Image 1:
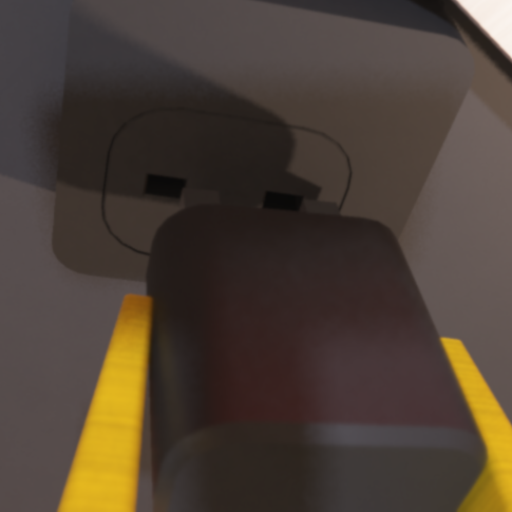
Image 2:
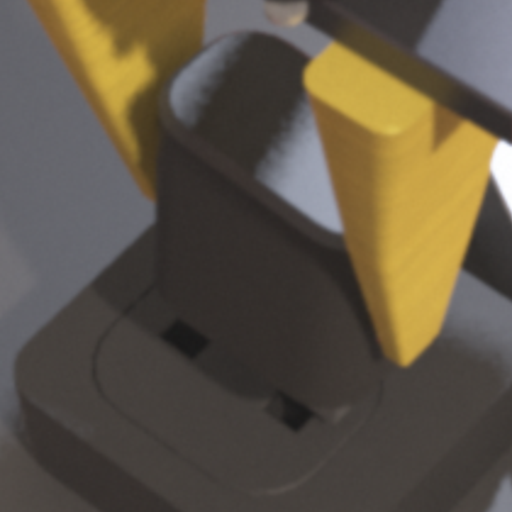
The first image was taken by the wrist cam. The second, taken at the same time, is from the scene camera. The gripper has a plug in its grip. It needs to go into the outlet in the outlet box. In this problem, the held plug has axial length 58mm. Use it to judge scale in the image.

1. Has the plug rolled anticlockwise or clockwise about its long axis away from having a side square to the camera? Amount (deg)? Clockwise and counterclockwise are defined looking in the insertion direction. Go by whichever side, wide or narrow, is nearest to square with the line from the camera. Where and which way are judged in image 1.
Clockwise, 23°
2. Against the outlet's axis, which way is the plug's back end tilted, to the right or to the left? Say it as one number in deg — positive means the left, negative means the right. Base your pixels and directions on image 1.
-5
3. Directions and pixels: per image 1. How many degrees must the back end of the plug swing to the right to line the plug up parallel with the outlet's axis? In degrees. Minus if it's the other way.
-5
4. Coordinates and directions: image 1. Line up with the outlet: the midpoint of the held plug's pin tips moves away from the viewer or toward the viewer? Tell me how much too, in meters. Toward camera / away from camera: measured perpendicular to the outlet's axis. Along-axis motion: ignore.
Away, 0.001 m
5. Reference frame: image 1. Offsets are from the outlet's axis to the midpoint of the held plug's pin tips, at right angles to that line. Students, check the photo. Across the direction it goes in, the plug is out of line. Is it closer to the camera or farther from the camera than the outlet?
Closer
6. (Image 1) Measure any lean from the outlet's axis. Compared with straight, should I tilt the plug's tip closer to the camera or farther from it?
Closer to the camera.
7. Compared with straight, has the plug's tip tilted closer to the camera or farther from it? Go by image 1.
Farther from the camera.
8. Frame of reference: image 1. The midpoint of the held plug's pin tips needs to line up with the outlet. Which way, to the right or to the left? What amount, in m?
Left, 0.006 m
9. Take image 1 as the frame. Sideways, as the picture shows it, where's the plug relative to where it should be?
Too far right
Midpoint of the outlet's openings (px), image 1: (224, 196)
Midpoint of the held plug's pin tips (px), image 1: (258, 202)
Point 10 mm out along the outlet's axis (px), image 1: (225, 233)
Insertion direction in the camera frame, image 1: [-0.03, -0.64, 0.77]
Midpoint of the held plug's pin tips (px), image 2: (273, 367)
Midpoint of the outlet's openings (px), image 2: (236, 373)
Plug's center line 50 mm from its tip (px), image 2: (297, 167)
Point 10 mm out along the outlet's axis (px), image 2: (234, 336)
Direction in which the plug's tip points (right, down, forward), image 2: [-0.07, 0.43, 0.90]
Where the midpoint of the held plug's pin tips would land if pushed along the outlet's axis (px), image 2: (273, 380)
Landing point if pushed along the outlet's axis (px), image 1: (257, 189)
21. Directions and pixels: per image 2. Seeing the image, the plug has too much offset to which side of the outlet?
The right
